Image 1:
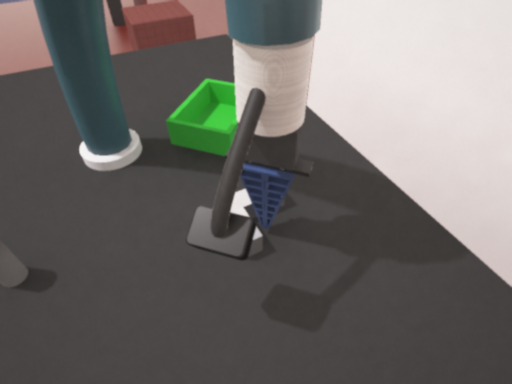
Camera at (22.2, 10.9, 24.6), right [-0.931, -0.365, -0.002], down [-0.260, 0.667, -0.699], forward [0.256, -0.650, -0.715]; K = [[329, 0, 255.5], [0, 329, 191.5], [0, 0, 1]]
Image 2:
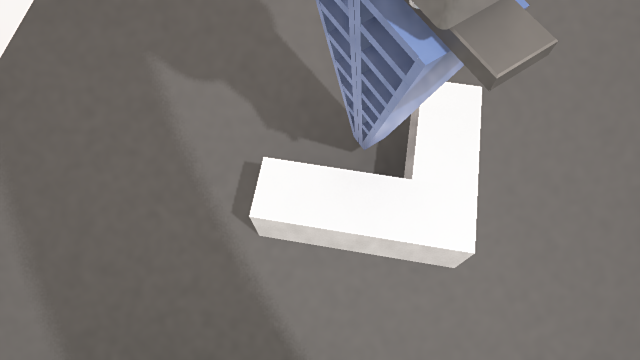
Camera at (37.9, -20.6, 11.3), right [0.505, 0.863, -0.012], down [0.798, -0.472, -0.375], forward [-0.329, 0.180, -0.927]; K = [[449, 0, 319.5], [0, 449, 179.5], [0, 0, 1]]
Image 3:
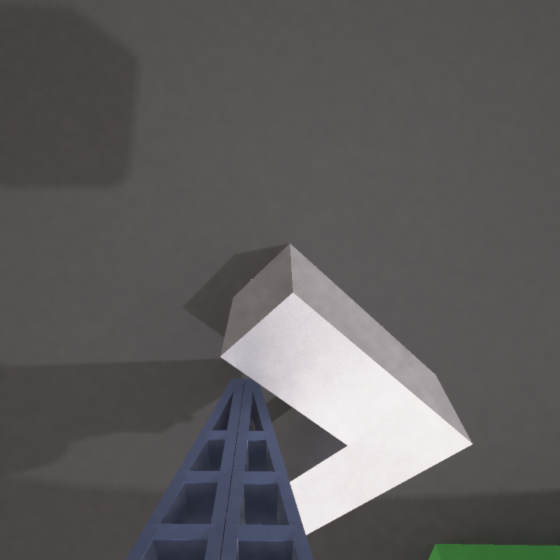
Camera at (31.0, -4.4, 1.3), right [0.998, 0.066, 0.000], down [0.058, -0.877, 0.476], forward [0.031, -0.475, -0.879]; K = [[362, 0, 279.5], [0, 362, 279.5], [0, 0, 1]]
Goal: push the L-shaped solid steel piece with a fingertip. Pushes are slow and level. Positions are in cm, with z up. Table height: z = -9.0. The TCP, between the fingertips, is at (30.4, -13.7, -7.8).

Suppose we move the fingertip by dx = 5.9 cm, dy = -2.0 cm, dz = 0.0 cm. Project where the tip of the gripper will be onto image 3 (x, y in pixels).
(402, 438)

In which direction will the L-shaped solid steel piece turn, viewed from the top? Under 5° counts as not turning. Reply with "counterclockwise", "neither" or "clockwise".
counterclockwise

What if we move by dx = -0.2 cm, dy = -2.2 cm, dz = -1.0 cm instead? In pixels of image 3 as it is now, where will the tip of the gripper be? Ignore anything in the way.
(240, 414)

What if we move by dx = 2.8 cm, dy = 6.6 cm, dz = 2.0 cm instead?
(376, 241)

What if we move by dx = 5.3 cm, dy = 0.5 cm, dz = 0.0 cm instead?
(401, 389)

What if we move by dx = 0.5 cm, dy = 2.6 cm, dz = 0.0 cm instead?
(263, 330)

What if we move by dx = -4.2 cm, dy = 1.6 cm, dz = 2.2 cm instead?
(83, 402)

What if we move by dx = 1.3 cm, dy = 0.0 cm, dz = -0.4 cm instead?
(282, 385)

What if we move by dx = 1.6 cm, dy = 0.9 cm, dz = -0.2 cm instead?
(294, 369)

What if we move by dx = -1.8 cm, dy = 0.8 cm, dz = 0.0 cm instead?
(191, 371)
